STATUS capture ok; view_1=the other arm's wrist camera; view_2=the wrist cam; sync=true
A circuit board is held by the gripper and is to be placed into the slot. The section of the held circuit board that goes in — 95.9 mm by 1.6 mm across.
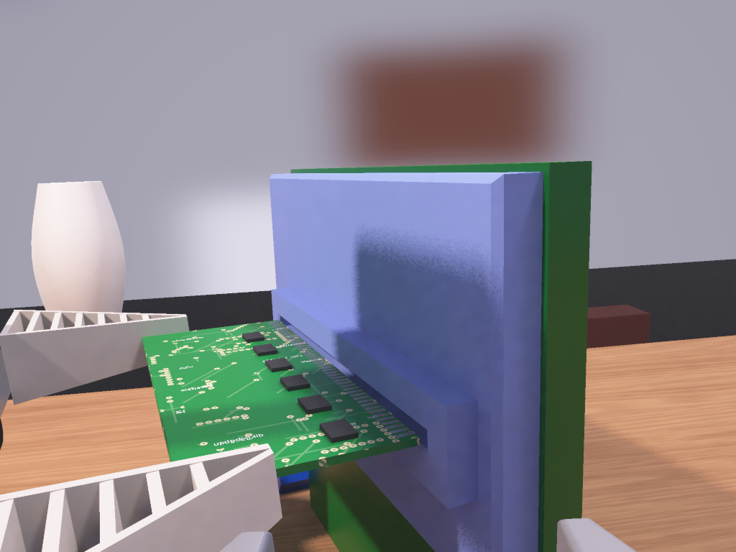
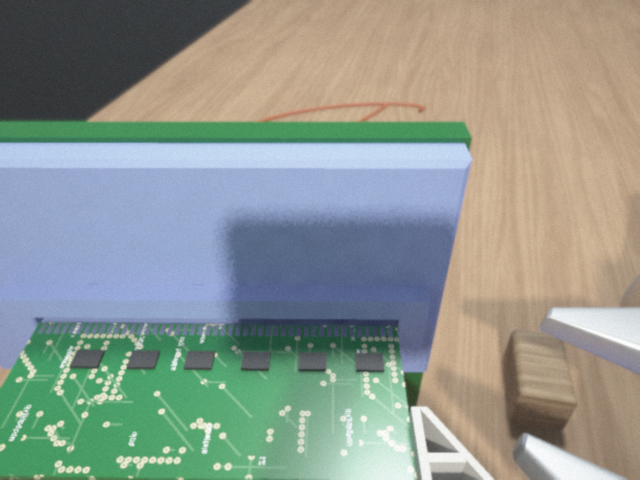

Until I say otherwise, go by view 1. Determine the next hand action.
It's lined up and straight, so push it straight in.
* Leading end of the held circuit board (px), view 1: (329, 364)
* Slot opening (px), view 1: (331, 363)
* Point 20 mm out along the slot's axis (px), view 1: (251, 377)
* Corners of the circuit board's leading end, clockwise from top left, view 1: (281, 321), (414, 431), (414, 439), (281, 326)
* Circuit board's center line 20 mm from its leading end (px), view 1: (250, 377)
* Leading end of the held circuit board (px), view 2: (217, 325)
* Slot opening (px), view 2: (216, 324)
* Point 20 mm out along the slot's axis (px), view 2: (201, 388)
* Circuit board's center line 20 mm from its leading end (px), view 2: (202, 389)
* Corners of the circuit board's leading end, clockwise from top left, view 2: (48, 321), (387, 325), (387, 329), (50, 325)
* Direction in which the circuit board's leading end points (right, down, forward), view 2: [0.02, -0.63, 0.78]
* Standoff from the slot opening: 0 mm
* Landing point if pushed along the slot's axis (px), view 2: (217, 324)
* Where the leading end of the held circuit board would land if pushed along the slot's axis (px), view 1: (331, 364)
